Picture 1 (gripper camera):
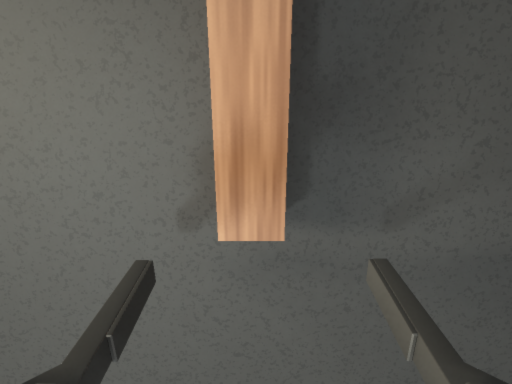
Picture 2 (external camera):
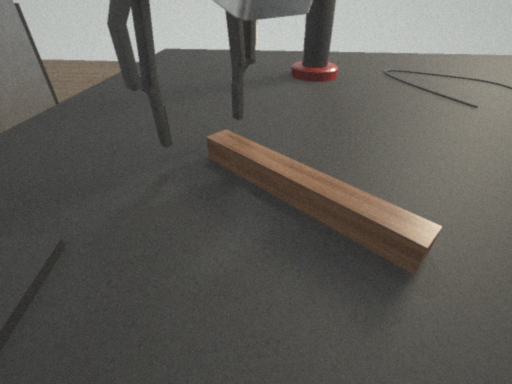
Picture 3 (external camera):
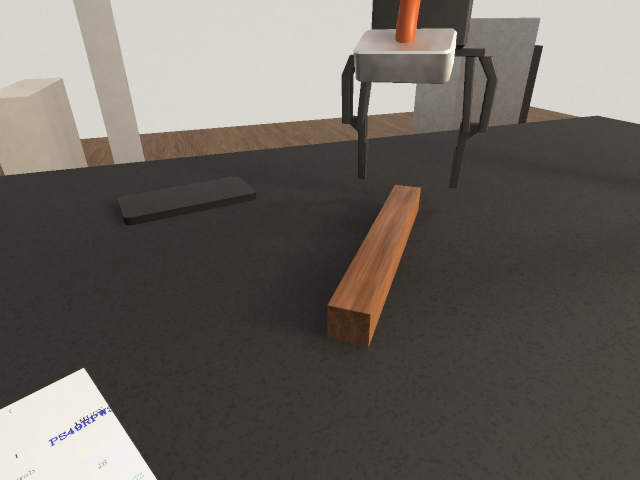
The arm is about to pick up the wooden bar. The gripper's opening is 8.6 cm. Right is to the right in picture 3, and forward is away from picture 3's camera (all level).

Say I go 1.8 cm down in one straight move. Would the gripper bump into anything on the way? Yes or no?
No
